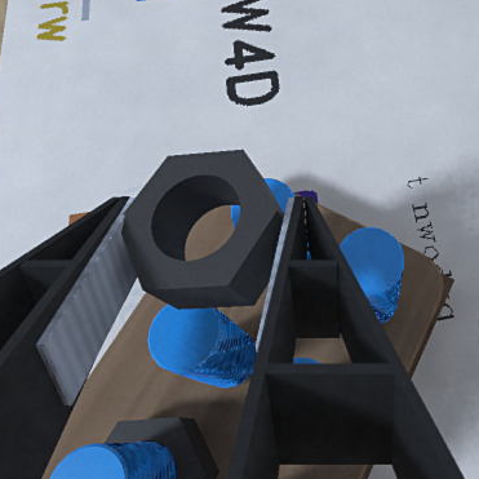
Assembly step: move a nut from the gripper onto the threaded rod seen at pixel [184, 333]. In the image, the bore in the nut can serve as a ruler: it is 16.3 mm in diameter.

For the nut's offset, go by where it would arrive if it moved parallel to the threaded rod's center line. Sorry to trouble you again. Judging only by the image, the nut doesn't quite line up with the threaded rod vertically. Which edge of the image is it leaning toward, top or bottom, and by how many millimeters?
Top, 14.6 mm
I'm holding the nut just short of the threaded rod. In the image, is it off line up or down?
up
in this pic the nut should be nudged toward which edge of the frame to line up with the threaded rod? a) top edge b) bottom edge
b
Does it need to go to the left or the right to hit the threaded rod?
left
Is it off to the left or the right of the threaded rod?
right
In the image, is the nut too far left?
No
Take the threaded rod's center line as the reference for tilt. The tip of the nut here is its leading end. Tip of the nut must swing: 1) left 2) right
1
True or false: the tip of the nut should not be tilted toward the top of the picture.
False
